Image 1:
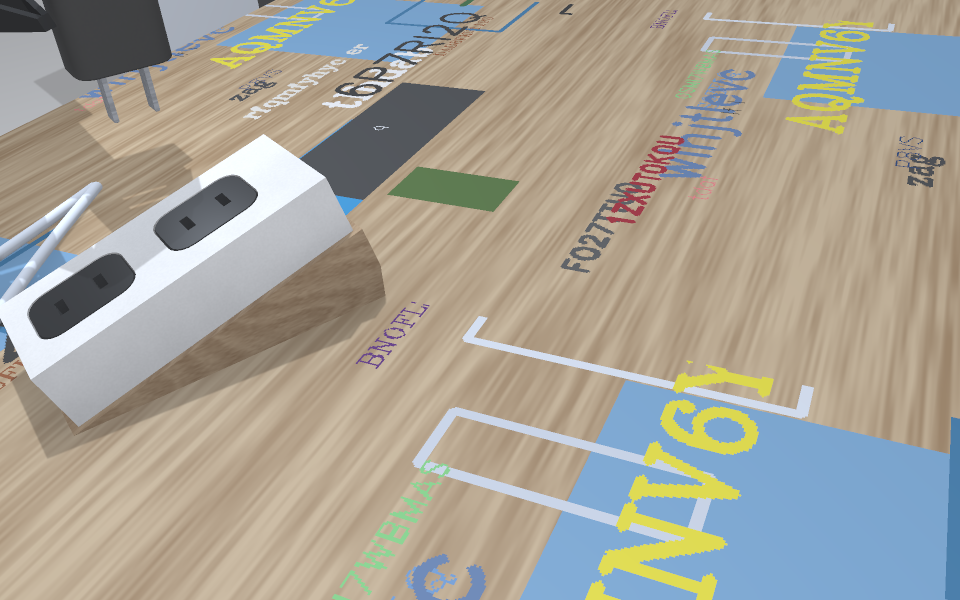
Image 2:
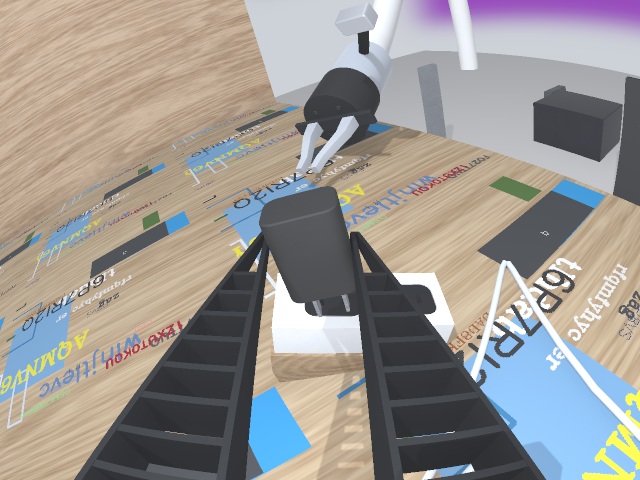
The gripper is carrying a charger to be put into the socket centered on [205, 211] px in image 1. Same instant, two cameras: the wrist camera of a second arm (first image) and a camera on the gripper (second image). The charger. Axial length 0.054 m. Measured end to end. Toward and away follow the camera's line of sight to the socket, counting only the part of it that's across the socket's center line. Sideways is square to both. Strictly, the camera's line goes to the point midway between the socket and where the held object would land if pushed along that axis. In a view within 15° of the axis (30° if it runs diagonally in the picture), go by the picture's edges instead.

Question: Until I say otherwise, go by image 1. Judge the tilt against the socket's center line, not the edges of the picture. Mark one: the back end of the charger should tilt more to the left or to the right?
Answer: left

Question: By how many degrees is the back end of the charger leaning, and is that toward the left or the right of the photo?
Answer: 16°, toward the right.
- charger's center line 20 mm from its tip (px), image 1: (115, 51)
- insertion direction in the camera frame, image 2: [-0.02, 0.82, 0.57]
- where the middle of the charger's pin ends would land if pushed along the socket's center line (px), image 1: (175, 174)
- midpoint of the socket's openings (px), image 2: (333, 299)
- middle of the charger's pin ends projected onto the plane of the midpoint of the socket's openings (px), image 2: (331, 343)

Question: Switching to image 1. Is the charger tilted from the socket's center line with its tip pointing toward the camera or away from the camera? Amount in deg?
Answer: toward, 1°
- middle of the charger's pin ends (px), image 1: (134, 114)

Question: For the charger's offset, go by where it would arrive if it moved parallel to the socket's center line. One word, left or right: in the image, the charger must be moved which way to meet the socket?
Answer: right

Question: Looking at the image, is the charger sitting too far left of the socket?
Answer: Yes
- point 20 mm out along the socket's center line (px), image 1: (170, 158)

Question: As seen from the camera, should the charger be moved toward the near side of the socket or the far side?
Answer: near

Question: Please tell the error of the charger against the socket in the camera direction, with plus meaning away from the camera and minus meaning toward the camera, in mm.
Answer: +31 mm
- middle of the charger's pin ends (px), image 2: (334, 309)
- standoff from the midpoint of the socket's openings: 24 mm
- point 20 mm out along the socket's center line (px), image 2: (334, 272)
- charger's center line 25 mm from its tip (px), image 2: (319, 267)
